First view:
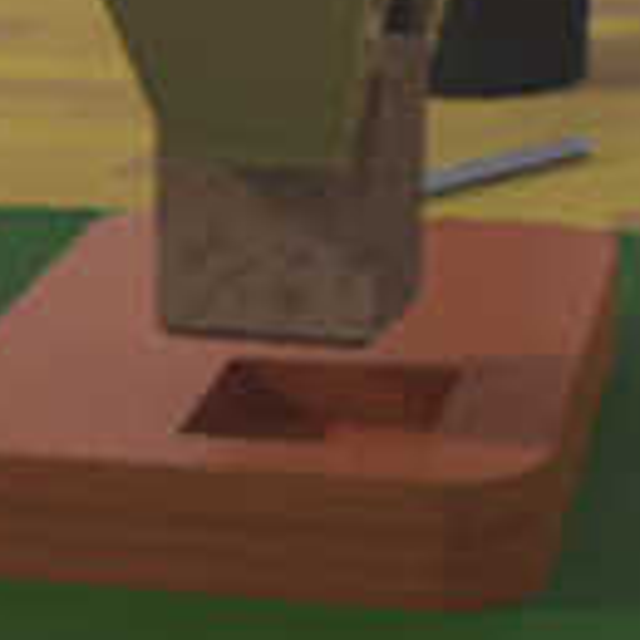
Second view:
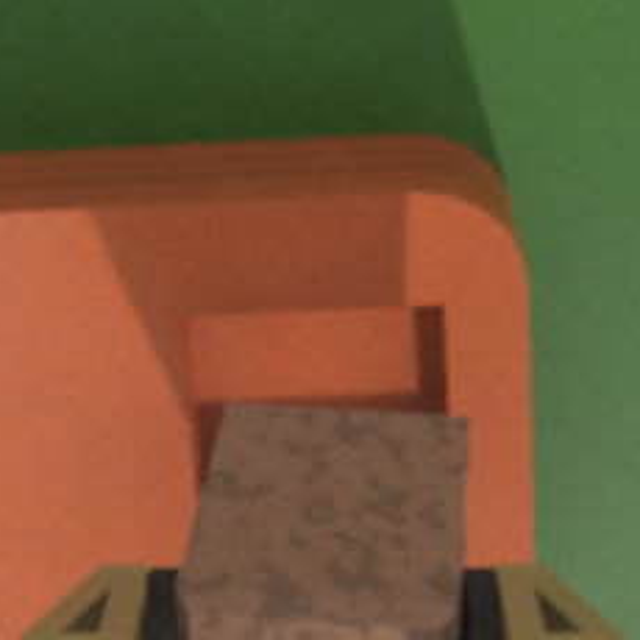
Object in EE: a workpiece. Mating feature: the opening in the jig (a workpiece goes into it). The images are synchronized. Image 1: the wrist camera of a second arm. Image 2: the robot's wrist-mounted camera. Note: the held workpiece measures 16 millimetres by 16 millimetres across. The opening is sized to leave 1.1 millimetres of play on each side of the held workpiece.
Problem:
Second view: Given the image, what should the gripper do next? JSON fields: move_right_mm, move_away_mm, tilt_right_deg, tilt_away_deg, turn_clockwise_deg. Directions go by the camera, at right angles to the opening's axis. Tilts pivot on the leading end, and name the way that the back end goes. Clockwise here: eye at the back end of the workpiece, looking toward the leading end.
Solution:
{"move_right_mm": -1.9, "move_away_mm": -1.9, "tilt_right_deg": 6, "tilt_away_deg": 0, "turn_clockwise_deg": -3}
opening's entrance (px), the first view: [323, 401]
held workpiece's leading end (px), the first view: [291, 323]
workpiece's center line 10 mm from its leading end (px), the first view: [293, 189]
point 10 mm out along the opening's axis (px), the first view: [322, 273]
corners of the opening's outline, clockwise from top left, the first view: [231, 355], [462, 369], [425, 451], [175, 434]
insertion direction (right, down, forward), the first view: [0.02, 0.94, 0.33]
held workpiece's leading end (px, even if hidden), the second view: [348, 503]
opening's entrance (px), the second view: [319, 425]
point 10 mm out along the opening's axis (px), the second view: [319, 510]
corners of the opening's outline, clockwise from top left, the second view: [180, 317], [445, 304], [453, 528], [200, 540]
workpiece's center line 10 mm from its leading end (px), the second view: [333, 599]
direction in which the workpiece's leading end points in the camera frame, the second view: [0.11, -0.33, 0.94]
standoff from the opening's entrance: 7 mm
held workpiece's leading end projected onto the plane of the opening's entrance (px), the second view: [347, 448]
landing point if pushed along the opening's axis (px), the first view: [292, 407]
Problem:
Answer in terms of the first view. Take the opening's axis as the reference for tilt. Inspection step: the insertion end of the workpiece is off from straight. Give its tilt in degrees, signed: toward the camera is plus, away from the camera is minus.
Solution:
6°
